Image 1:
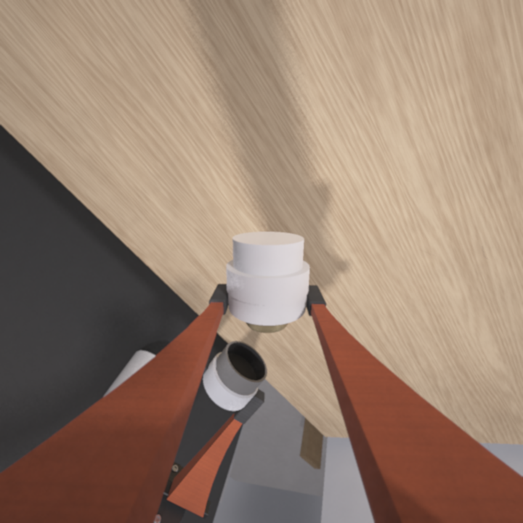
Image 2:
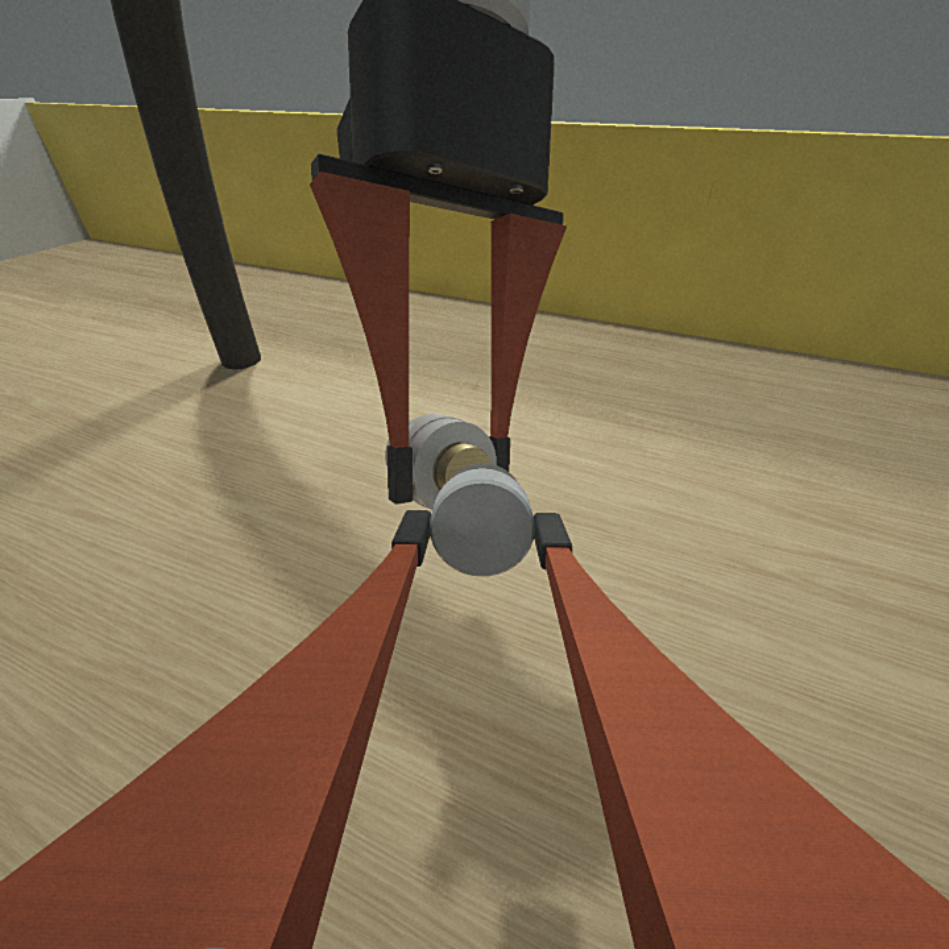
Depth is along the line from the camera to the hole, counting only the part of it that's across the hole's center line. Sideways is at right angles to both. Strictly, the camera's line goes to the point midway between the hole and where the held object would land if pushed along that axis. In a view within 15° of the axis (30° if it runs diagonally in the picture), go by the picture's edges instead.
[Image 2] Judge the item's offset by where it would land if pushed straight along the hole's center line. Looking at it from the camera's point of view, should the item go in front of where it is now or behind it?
behind
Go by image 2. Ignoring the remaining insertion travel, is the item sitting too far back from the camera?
No.
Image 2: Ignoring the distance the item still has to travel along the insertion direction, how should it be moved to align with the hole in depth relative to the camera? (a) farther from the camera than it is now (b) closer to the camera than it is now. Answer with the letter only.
a
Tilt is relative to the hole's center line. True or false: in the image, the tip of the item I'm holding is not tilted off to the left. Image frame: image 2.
True
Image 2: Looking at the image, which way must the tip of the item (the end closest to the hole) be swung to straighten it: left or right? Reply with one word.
left
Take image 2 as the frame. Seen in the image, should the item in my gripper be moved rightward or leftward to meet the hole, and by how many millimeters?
Rightward, 5.8 mm
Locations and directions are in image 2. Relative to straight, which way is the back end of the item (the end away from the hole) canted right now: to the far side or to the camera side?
Far side
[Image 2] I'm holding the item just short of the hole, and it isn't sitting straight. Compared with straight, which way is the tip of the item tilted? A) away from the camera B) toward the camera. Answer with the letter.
B
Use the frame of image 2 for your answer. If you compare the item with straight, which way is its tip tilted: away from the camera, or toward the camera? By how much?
Toward the camera, 4 degrees
